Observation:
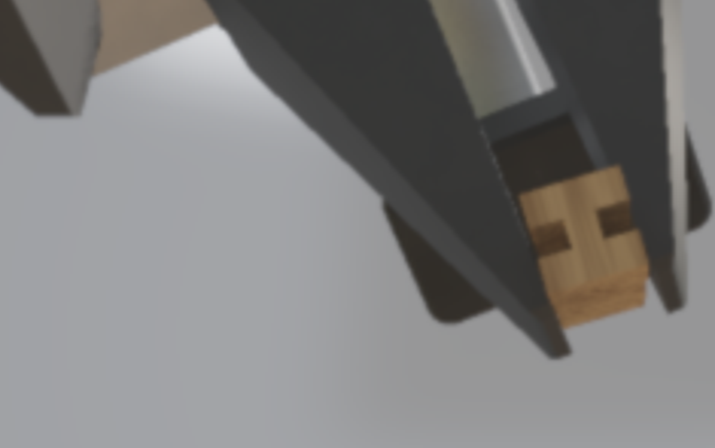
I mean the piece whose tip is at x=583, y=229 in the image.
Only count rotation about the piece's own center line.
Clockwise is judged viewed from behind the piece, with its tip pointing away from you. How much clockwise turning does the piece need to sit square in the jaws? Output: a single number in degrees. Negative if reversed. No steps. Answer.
6.0
